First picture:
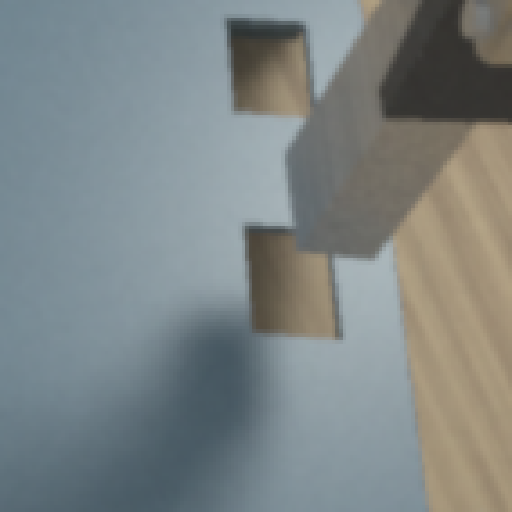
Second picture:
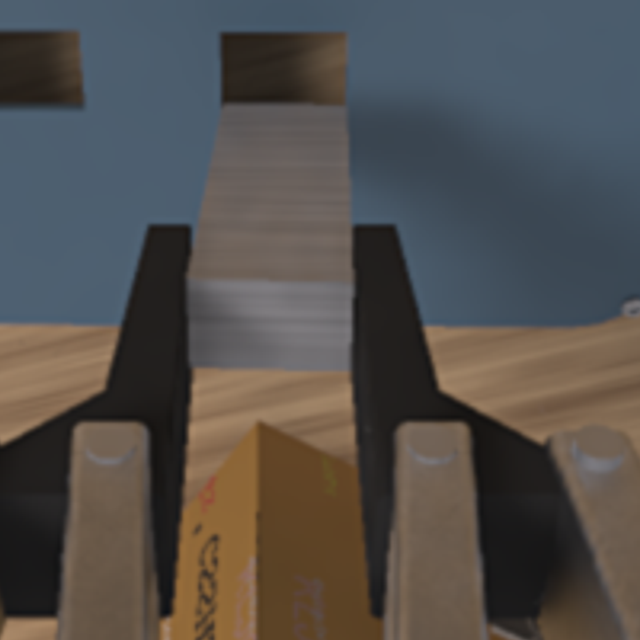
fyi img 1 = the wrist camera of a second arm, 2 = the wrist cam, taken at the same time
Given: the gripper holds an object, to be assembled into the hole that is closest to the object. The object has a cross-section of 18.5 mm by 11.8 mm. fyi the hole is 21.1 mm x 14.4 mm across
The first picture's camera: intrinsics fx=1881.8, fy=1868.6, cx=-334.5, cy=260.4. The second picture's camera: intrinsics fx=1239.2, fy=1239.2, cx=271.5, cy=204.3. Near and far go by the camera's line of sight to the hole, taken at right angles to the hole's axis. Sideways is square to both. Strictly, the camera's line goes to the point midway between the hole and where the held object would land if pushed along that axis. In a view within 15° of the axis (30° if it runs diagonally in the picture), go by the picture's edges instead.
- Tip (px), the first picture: (328, 206)
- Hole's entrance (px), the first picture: (291, 280)
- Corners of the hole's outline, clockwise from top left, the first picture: (242, 223), (330, 229), (342, 340), (252, 332)
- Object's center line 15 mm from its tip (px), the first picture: (367, 149)
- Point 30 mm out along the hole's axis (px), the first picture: (351, 179)
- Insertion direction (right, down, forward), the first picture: [-0.01, 0.51, 0.86]
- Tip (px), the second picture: (284, 140)
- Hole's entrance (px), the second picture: (283, 72)
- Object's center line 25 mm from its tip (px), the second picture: (278, 215)
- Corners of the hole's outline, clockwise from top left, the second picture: (219, 31), (348, 32), (345, 111), (220, 111)
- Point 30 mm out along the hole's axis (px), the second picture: (285, 159)
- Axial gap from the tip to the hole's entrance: 22.3 mm
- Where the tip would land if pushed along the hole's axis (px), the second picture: (283, 78)
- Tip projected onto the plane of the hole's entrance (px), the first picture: (285, 279)

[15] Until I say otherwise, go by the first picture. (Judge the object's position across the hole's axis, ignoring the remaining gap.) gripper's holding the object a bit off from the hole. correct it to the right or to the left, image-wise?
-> to the right

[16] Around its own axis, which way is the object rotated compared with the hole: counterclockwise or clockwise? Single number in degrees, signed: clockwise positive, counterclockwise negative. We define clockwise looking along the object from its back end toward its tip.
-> 0

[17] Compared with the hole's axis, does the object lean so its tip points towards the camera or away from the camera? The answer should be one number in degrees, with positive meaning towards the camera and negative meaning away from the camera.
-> 4

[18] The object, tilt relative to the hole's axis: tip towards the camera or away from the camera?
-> Towards

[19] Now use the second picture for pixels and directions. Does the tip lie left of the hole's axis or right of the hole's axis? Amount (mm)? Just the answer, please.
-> 0.1 mm left
